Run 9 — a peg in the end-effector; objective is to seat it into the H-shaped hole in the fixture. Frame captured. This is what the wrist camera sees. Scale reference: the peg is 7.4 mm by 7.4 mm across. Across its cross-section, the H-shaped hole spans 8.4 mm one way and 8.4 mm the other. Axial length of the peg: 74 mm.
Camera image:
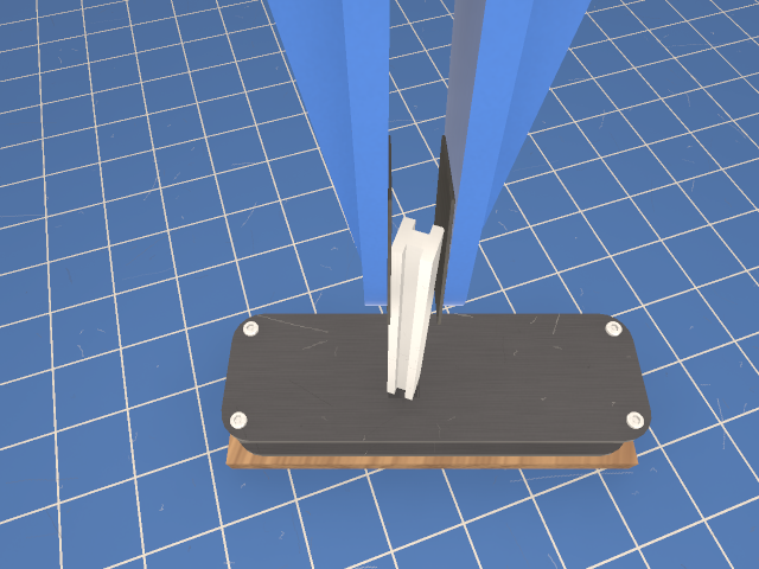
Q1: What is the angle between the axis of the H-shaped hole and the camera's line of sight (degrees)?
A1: 19 degrees
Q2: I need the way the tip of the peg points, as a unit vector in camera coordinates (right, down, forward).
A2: [0.00, 0.50, 0.87]
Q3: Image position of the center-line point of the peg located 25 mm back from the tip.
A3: (406, 350)
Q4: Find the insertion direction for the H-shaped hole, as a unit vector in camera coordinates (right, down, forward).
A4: [0.00, 0.50, 0.87]
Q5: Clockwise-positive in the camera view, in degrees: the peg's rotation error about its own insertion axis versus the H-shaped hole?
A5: 19°
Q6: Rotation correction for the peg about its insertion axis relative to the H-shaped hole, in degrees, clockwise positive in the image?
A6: -19
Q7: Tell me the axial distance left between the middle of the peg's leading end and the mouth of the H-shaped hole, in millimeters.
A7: 2.8 mm
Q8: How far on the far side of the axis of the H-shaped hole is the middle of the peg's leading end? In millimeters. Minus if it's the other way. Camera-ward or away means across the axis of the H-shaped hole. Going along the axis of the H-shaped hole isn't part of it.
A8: -1.4
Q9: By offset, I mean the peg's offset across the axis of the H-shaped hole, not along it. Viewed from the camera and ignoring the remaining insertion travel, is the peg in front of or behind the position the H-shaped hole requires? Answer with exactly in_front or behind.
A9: in_front
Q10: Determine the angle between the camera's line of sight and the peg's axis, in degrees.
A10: 19 degrees
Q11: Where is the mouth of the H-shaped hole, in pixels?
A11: (403, 382)
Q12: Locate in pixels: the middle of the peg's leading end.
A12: (403, 384)
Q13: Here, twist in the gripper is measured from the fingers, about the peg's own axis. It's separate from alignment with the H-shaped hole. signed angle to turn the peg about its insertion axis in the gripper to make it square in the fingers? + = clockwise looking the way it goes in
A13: -19°
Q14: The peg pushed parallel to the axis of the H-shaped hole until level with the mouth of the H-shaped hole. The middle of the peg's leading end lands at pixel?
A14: (403, 387)
